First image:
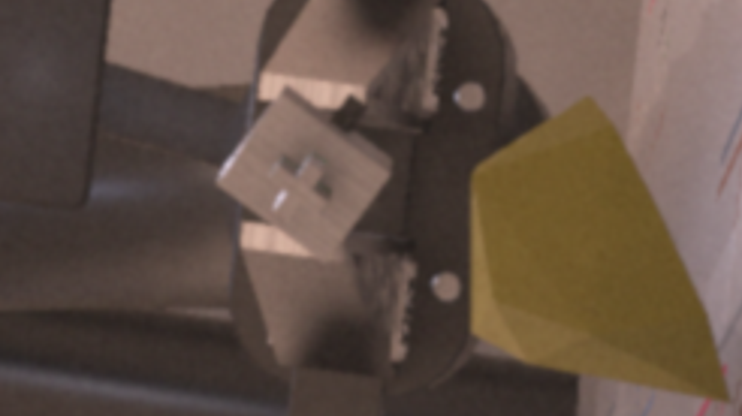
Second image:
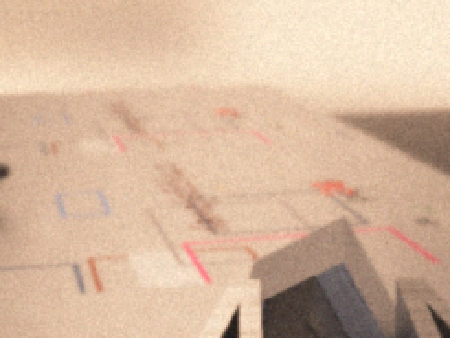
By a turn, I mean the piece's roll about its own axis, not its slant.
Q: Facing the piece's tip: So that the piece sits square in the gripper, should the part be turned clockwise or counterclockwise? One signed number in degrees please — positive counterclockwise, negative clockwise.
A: 29.0

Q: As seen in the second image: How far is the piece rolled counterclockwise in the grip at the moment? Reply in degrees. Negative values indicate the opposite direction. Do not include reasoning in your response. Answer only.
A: 29.0

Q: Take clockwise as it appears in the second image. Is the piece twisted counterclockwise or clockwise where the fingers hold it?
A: counterclockwise

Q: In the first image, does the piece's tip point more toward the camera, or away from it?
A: toward
